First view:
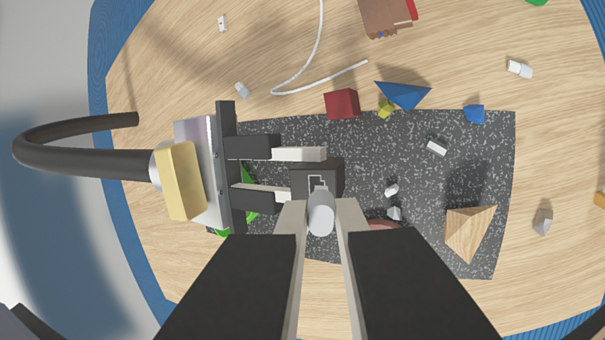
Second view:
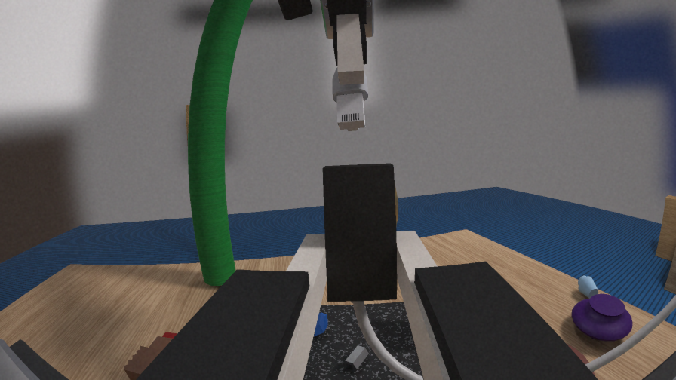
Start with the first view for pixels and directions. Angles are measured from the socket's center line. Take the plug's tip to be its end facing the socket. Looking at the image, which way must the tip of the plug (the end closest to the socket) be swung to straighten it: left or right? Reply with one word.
right
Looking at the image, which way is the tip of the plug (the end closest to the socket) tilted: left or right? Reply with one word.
left
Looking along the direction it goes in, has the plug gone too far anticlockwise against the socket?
No
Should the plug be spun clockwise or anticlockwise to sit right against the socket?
anticlockwise
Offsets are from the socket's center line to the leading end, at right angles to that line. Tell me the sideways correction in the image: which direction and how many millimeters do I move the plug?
Left, 7.6 mm
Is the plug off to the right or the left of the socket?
It's off to the right.
